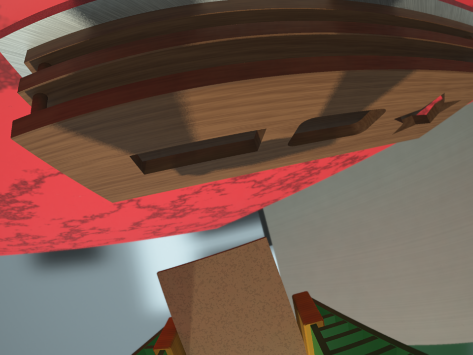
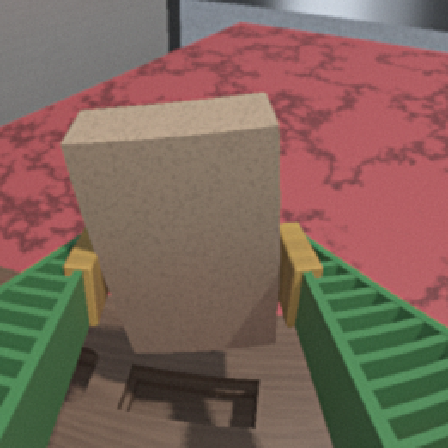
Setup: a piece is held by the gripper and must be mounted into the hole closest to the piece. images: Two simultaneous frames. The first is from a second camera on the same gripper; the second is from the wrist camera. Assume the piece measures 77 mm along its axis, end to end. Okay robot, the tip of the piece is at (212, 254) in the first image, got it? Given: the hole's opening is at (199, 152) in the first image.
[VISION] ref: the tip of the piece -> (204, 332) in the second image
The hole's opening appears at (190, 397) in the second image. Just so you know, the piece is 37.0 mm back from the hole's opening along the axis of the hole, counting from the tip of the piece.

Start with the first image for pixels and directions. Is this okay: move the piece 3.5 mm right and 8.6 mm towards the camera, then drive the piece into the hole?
No. Tilt the piece's back end 5.6 deg left, pivoting on its tip. Twist it 9.3 deg clockwise, as seen from its back end. Then make that move, and slide it straight in.

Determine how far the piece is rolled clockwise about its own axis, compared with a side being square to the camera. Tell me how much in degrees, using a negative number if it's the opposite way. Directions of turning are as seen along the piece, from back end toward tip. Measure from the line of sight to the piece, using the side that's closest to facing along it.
-9.7
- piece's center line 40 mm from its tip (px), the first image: (247, 350)
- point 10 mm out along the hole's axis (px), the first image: (205, 178)
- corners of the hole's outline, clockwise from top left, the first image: (129, 156), (266, 128), (257, 151), (144, 174)
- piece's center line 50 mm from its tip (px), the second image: (184, 218)
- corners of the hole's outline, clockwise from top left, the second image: (132, 363), (260, 379), (255, 428), (116, 409)
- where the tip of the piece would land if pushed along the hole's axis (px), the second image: (203, 379)
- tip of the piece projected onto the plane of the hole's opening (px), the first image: (192, 162)
